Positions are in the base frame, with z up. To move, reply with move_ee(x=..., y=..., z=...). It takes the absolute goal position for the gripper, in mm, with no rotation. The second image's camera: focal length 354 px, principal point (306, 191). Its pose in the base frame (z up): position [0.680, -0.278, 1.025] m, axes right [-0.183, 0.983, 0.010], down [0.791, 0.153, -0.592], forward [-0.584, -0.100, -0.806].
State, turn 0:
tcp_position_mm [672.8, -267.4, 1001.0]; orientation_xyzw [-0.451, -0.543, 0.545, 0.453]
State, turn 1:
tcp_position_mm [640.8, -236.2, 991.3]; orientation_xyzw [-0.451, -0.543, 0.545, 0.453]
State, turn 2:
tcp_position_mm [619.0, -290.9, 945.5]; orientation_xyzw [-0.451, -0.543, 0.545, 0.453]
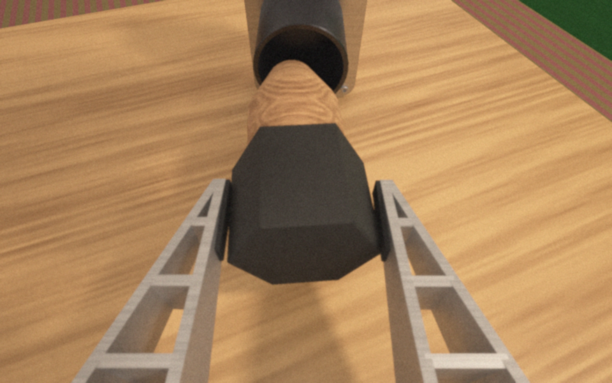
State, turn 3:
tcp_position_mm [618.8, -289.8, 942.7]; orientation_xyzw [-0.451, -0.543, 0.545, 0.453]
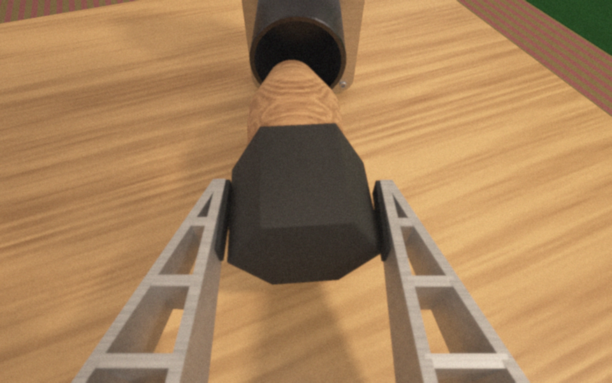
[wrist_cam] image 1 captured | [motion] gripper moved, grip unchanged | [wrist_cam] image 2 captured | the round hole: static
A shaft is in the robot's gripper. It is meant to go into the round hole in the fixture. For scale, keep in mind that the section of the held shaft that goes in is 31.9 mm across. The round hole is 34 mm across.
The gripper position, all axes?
[618.8, -289.8, 942.7]

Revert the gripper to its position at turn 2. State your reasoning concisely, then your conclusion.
Now at [618.8, -289.8, 942.7]
Move by [0.2, -1.1, 2.8]
x: 618.8 + 0.2 = 619.0
y: -289.8 - 1.1 = -290.9
z: 942.7 + 2.8 = 945.5
So: move_ee(x=619.0, y=-290.9, z=945.5)

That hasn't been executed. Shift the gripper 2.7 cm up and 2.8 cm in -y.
move_ee(x=618.8, y=-317.8, z=969.7)
